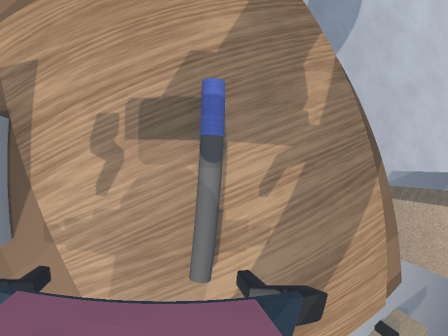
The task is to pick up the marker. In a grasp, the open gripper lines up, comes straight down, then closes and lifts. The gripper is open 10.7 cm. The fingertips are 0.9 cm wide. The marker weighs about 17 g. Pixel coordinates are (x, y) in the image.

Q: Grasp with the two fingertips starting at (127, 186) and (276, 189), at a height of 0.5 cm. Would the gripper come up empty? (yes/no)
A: no
